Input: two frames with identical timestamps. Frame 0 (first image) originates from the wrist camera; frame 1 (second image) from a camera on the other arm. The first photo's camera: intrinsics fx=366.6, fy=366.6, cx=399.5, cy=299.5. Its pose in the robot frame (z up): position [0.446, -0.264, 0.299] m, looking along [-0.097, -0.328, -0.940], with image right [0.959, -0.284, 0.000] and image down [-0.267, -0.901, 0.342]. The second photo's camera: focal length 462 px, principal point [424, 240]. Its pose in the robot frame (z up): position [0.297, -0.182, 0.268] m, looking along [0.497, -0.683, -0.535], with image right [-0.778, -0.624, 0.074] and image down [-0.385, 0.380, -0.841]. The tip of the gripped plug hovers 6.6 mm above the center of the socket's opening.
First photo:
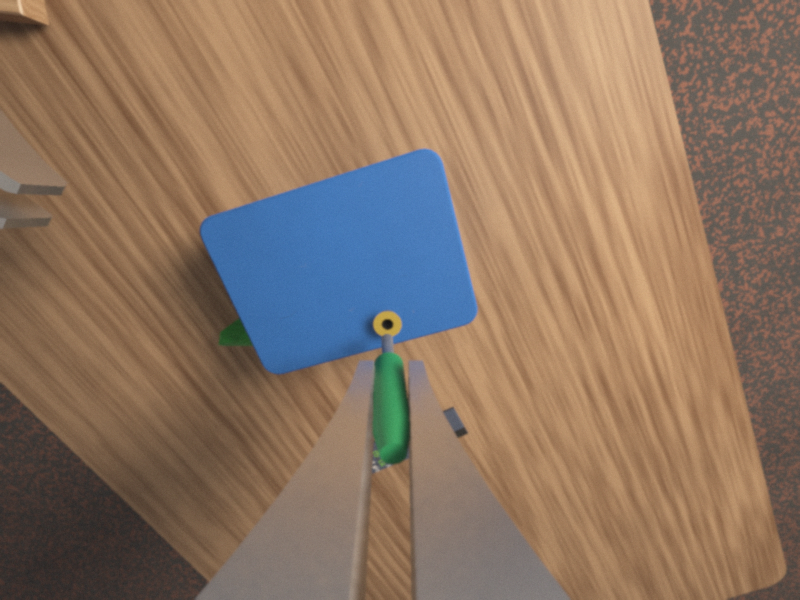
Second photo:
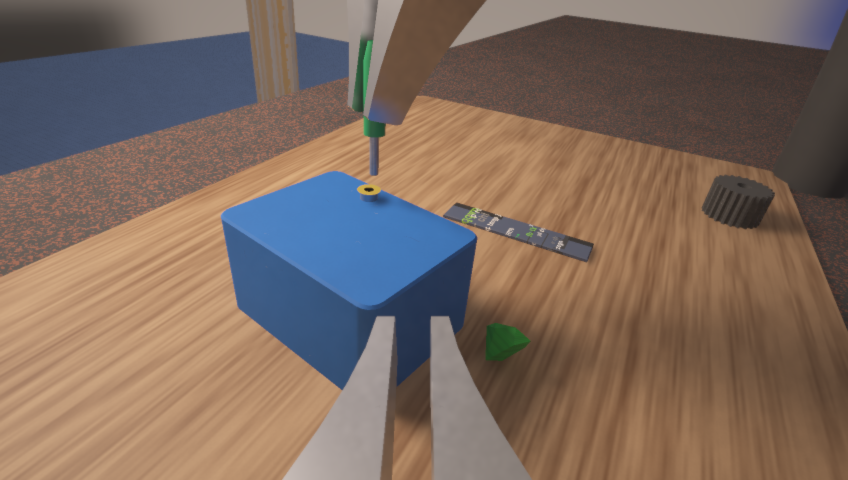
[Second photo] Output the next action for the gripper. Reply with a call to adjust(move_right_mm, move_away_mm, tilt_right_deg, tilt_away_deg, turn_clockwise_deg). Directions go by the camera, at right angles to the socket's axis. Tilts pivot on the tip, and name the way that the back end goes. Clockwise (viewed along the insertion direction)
adjust(-2.1, -1.2, 0, -4, 0)
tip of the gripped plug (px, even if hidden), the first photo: [387, 338]
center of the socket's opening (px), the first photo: [387, 324]
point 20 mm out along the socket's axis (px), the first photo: [385, 349]
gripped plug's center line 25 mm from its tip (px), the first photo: [389, 378]
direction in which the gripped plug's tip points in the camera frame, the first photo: [-0.06, -0.37, 0.93]
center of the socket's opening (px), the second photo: [369, 189]
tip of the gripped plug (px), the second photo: [374, 175]
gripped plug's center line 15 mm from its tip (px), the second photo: [374, 141]
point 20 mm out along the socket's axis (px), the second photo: [369, 146]
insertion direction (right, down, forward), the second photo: [-0.07, 0.84, 0.54]
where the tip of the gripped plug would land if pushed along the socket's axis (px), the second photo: [373, 188]
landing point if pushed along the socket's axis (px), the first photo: [387, 330]
